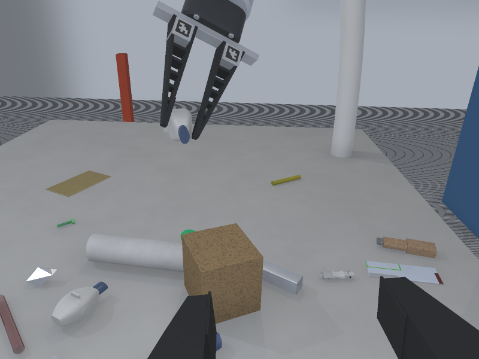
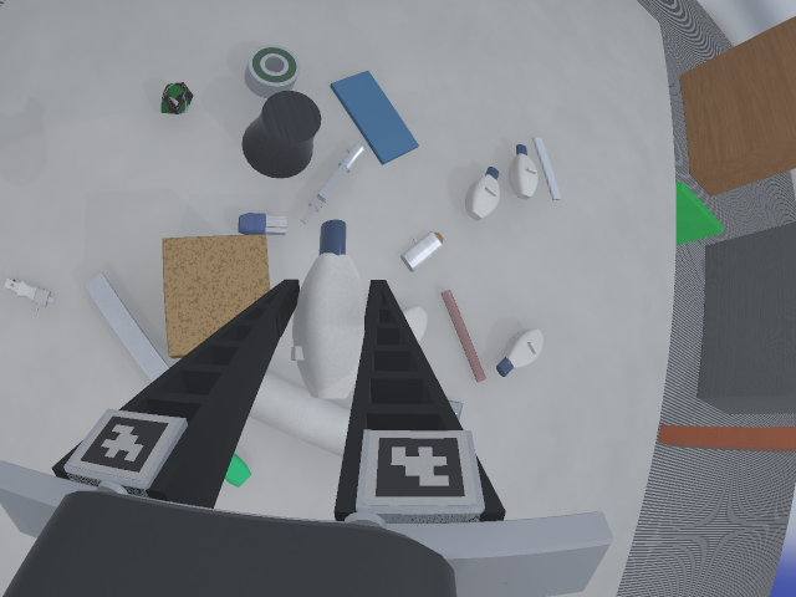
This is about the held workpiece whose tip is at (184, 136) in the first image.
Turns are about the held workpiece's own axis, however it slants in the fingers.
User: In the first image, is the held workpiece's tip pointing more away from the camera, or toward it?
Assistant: Toward

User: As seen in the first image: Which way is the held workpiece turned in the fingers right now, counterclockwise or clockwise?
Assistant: Counterclockwise
